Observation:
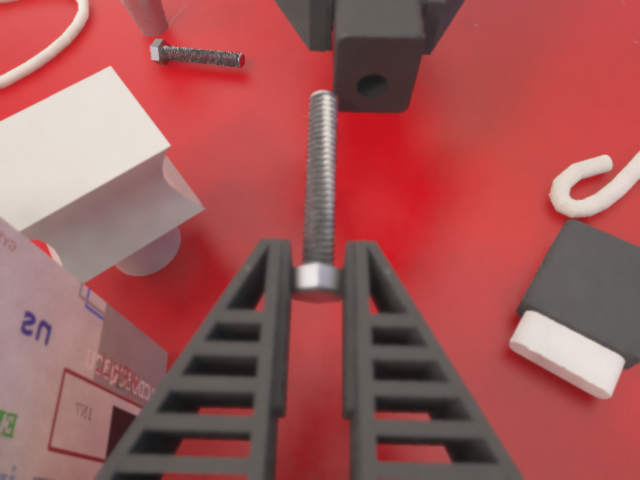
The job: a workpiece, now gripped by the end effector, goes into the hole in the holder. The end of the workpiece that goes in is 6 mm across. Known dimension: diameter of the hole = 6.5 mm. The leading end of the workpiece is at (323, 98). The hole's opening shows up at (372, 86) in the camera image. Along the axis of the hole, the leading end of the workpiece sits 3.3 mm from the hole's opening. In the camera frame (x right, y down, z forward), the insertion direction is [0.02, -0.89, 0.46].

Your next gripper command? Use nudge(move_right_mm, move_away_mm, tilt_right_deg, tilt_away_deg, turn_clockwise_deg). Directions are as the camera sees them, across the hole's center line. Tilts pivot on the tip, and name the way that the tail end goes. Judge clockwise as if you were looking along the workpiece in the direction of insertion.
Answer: nudge(9.9, 0.3, 1, -5, 0)
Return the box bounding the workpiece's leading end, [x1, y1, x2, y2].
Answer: [309, 89, 337, 107]
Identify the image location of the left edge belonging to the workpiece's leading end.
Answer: (309, 99)
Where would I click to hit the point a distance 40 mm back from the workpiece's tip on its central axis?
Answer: (317, 289)
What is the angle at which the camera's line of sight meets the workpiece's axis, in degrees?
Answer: 52 degrees
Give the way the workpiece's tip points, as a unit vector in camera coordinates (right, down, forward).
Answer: [0.03, -0.93, 0.37]
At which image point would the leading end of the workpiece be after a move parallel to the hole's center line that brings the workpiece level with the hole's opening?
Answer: (324, 86)
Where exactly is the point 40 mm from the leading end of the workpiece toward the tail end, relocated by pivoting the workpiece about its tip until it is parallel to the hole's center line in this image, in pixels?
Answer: (319, 282)
